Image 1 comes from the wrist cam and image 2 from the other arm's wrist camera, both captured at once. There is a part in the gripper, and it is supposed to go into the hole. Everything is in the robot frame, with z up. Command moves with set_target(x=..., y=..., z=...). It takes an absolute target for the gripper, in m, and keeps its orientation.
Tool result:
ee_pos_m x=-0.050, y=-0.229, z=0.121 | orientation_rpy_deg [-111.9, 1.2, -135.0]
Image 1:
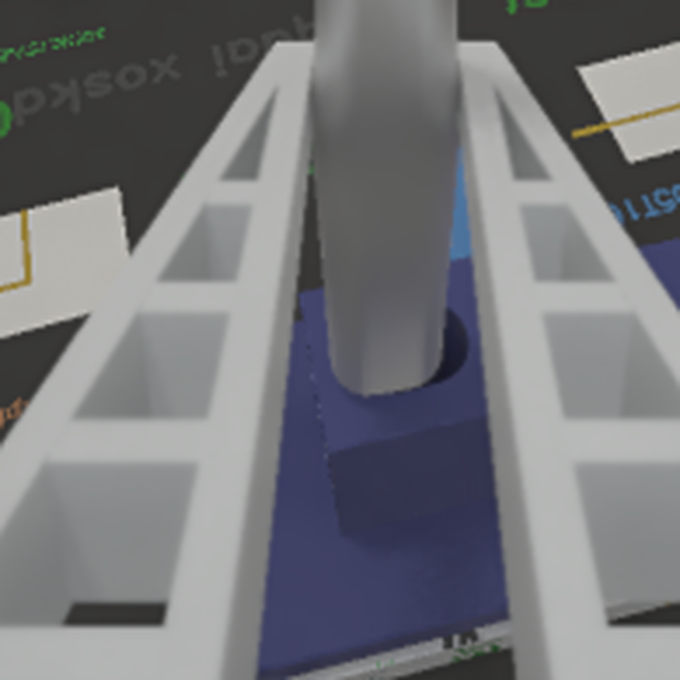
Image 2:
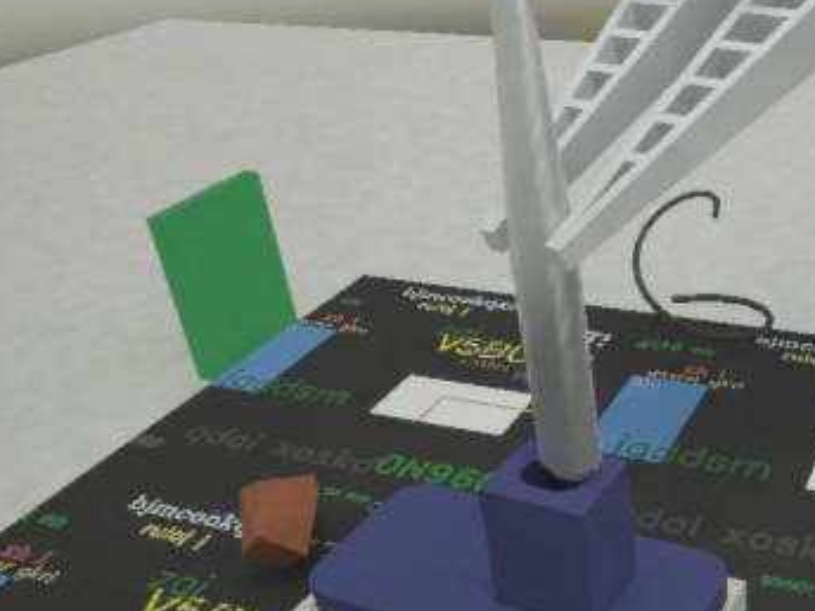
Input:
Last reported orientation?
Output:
[-111.9, 1.2, -135.0]
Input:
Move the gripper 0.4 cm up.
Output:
set_target(x=-0.050, y=-0.229, z=0.125)
